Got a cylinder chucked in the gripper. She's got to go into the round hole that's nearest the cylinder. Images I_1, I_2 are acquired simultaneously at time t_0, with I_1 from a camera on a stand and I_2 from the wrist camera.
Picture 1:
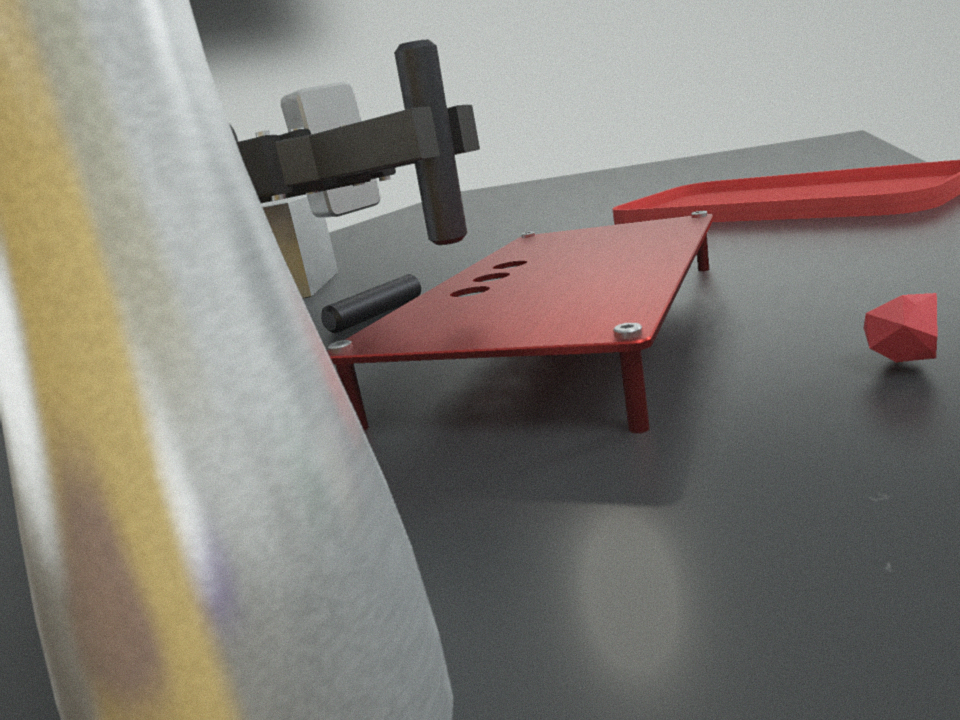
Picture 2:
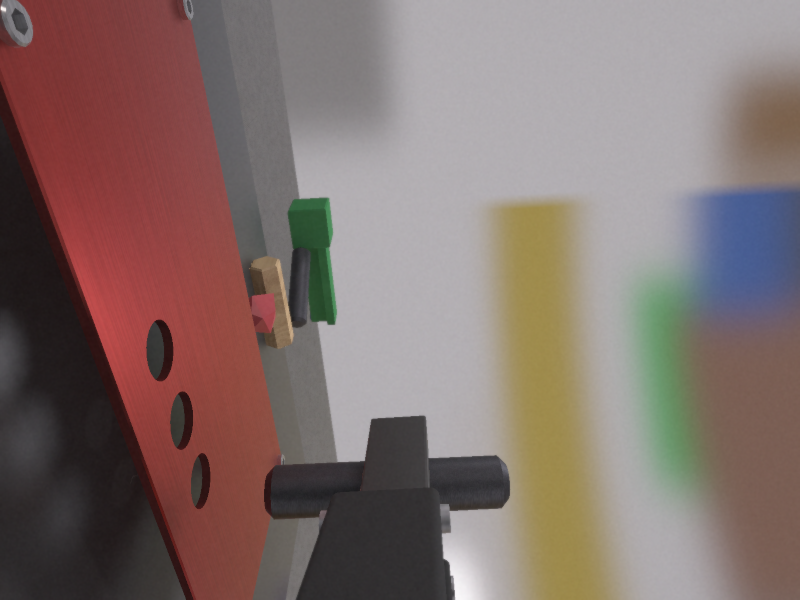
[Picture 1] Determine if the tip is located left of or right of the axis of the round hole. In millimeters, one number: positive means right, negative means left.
-3.9
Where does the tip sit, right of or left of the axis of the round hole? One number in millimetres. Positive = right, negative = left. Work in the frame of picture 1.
-3.9
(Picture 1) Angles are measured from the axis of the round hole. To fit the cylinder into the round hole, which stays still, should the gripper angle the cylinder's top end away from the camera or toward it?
Angle the top end 3 degrees away from the camera.
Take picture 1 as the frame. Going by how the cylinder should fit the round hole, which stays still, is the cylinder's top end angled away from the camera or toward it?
The top end is angled 3 degrees toward the camera.
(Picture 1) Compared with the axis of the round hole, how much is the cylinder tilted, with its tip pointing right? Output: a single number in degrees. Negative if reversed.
-1
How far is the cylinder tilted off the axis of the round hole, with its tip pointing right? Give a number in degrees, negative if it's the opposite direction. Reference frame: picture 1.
-1
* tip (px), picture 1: (448,241)
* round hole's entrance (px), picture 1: (469,291)
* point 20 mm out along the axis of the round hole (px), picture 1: (459,233)
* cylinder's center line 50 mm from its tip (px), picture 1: (421,81)
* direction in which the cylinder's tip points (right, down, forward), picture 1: [0.15, 0.92, 0.35]
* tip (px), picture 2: (267,492)
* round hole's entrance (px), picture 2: (201,480)
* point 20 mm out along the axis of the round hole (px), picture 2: (277,476)
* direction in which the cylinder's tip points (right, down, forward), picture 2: [-1.00, 0.03, -0.05]
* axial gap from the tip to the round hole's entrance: 17.7 mm
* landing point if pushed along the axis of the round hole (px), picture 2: (198,495)
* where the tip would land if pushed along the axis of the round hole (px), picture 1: (458,293)
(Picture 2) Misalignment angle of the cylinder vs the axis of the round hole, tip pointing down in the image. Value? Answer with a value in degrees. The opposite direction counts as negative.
0
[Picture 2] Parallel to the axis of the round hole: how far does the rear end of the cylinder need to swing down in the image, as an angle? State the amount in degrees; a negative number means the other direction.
0
